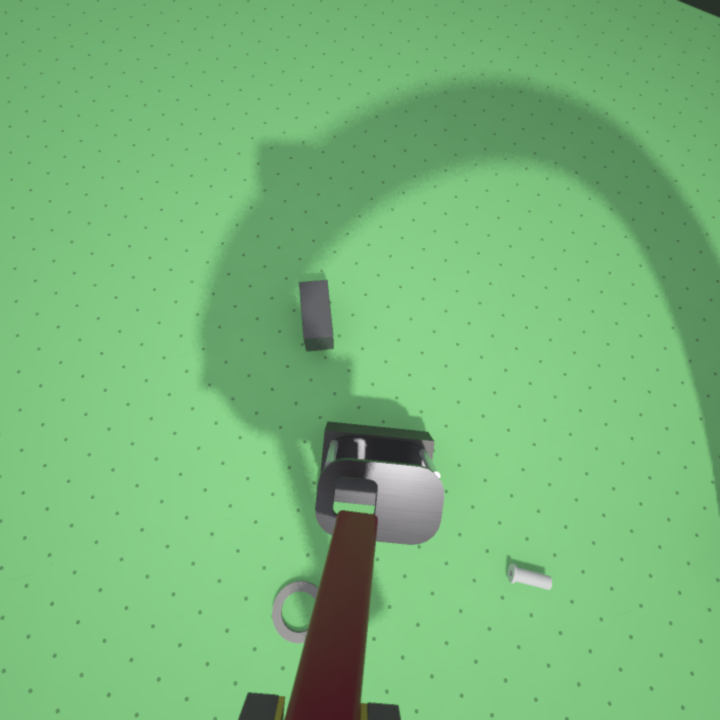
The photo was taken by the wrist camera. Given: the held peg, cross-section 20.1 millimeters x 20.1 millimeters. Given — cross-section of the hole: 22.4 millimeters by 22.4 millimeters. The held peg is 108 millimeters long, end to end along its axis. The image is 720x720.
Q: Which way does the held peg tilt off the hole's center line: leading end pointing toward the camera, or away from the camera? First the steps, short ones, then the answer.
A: Leading end at [356, 530]
50 mm back along its center line: [342, 608]
If it were straight, that would be at [356, 593]
The difference has a component of 16.6 px away from the camera
At about 2.51 px/mm, that's 16.6 / 2.51 = 6.6 mm
Its tail end leans asin(6.6 / 50) = 8° that way, so its leading end points toward the camera
Answer: toward
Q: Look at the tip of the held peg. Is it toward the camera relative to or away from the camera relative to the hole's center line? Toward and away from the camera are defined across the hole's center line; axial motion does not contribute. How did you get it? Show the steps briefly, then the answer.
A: Leading end at [356, 530], hole at [355, 499]
Gap along the axis ≈ 23.3 mm
Pushed straight in, it lands at [356, 509]
Its miss has a component of 10.8 px away from the camera
Scale that way ≈ 1.78 px/mm
Offset = 10.8 / 1.78 = 6.1 mm
Answer: away
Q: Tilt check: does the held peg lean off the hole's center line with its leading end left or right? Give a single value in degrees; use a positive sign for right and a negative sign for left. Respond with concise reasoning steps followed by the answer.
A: Leading end at [356, 530]
50 mm back along its center line: [342, 608]
If it were straight, that would be at [356, 593]
The difference has a component of 13.0 px left
At about 2.66 px/mm, that's 13.0 / 2.66 = 4.9 mm
Its tail end leans asin(4.9 / 50) = 6° that way, so its leading end points right
Answer: 6
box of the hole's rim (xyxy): [332, 476, 377, 520]
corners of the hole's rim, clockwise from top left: [336, 476], [377, 481], [373, 520], [332, 516]
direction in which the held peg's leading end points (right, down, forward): [0.10, -0.22, 0.97]
